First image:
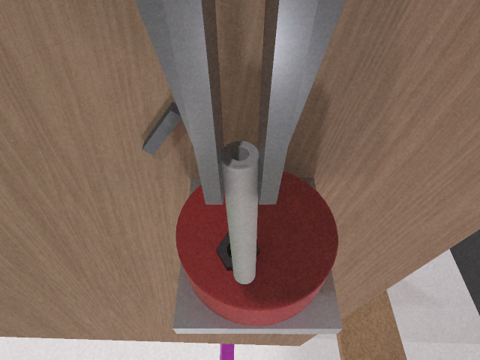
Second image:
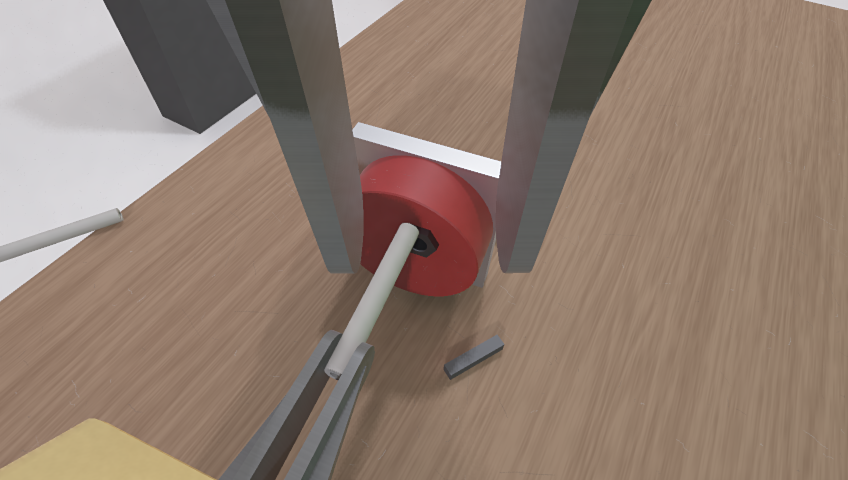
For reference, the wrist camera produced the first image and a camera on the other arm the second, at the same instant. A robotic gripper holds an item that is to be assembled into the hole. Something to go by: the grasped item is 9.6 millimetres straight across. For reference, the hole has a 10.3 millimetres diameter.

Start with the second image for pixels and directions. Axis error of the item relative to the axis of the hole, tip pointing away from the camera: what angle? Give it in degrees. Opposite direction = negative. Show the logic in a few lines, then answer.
If it were straight, the item would be seen about 54° from end-on
It's seen about 55° from end-on
Its tail end leans 55 - 54 = 1° away from the camera, so its tip points toward the camera
Final answer: -1
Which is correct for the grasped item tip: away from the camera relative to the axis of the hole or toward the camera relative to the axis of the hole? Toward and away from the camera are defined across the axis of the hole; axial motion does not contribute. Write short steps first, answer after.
The second image: tip at [409, 230], hole at [417, 244]
The first image: tip at [244, 273], hole at [238, 248]
Let g be the gap along the axis, d the offset away from the second image's camera, and s the offset to the right in the second image
s ≈ -6.4 mm
In the second image it looks -4.2 mm out along the axis: 0.82 g + 0.57 d + 0.01 s = -4.2
In the first image it looks -10.5 mm out along the axis: 0.43 g + 0.86 d + 0.28 s = -10.5
Solving: g = 3.1 mm, d = -11.7 mm
Final answer: Toward
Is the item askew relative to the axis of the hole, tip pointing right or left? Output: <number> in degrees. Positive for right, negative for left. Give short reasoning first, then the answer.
Tip at [409, 230]
50 mm back along its center line: [364, 319]
If it were straight, that would be at [362, 318]
The difference has a component of 2.3 px right
At about 2.46 px/mm, that's 2.3 / 2.46 = 0.9 mm
Its tail end leans asin(0.9 / 50) = 1° that way, so its tip points left
Final answer: -1
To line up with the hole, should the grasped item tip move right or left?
Right
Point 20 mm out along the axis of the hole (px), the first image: [237, 227]
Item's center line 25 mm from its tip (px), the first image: [243, 247]
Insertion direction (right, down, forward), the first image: [0.02, 0.61, 0.79]
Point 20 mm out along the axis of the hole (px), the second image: [401, 275]
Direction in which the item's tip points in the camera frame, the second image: [0.35, -0.74, 0.58]
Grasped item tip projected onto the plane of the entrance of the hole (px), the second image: [411, 225]
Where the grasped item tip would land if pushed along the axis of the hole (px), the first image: [244, 275]
